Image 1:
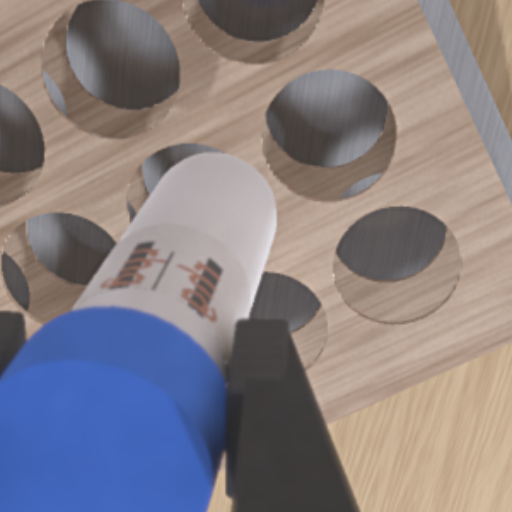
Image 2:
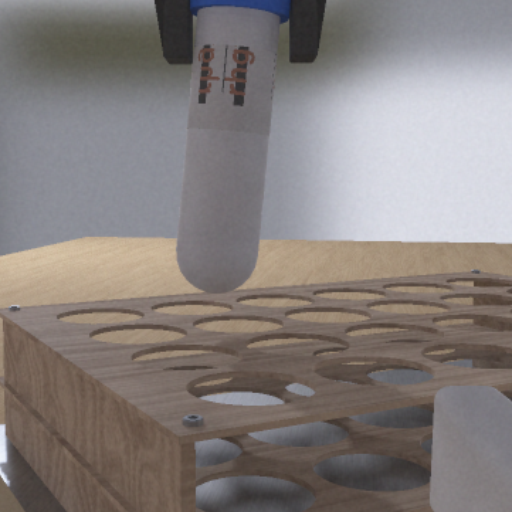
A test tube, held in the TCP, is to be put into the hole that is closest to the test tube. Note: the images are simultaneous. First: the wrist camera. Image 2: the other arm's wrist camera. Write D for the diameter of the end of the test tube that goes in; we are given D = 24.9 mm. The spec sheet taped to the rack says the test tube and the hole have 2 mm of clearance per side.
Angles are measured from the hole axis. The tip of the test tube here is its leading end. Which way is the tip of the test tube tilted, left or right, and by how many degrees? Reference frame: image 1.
Right, 5 degrees
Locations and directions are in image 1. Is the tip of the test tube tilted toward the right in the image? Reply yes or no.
yes
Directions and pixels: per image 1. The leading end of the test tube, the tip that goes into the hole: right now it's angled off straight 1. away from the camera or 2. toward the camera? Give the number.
2
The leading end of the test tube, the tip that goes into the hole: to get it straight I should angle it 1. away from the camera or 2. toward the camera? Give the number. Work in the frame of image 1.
1
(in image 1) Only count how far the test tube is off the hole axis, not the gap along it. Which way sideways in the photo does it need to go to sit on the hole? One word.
left
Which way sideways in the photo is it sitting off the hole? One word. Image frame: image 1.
right
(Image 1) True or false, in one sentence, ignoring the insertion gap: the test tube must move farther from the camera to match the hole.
True, it must move farther from the camera.
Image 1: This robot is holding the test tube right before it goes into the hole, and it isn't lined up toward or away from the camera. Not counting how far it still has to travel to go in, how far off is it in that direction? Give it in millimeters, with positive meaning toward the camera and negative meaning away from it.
+8.2 mm
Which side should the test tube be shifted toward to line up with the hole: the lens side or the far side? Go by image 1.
the far side
